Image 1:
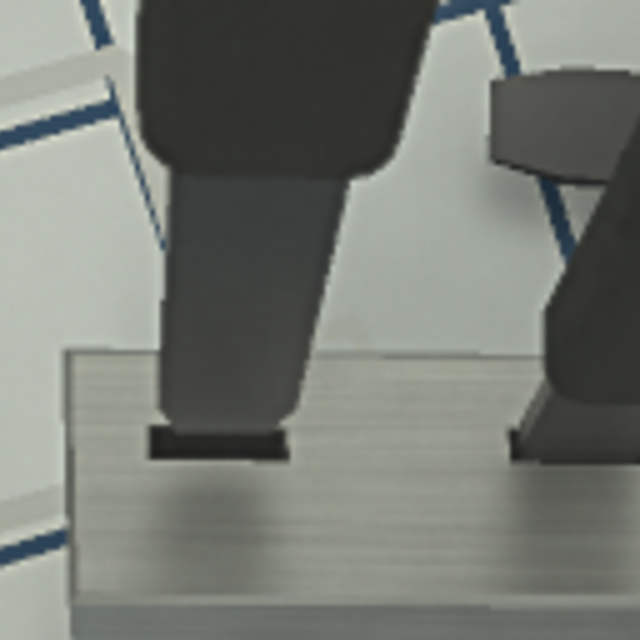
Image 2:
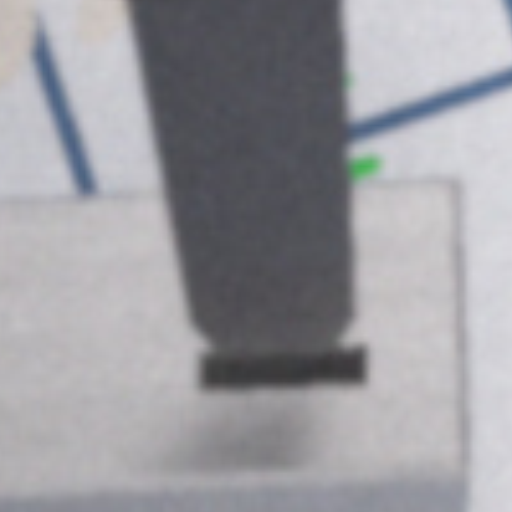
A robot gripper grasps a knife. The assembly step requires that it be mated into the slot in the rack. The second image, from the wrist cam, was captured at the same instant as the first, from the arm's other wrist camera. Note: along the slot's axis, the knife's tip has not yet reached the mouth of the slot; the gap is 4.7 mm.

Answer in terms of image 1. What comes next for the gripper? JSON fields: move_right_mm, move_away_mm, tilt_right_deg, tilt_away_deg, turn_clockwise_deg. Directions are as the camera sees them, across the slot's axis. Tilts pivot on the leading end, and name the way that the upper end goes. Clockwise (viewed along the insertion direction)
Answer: {"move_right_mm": -0.2, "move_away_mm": -0.1, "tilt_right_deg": 0, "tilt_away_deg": 0, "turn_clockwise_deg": 0}
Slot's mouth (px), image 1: (218, 443)
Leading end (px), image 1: (222, 425)
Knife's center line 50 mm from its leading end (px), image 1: (257, 187)
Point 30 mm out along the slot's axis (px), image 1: (235, 322)
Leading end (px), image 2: (277, 346)
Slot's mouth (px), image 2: (282, 368)
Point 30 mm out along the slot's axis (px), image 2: (263, 203)
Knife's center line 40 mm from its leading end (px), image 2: (248, 101)
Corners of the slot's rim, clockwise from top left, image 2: (197, 351), (367, 343), (368, 385), (198, 392)
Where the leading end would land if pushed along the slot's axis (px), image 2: (280, 369)
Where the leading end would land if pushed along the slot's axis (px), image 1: (220, 442)
